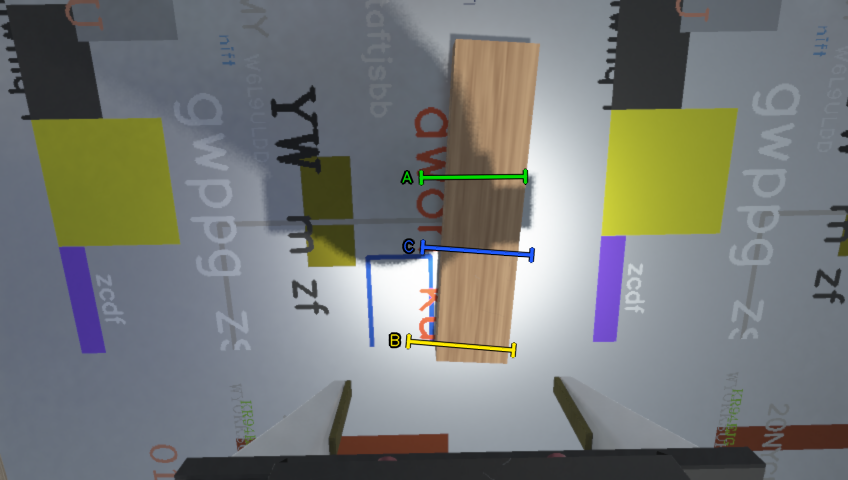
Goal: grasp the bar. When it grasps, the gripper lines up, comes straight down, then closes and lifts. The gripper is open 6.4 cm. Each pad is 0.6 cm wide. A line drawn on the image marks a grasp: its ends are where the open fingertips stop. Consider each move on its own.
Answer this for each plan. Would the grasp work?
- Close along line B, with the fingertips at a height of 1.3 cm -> Yes
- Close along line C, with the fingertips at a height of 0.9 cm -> Yes
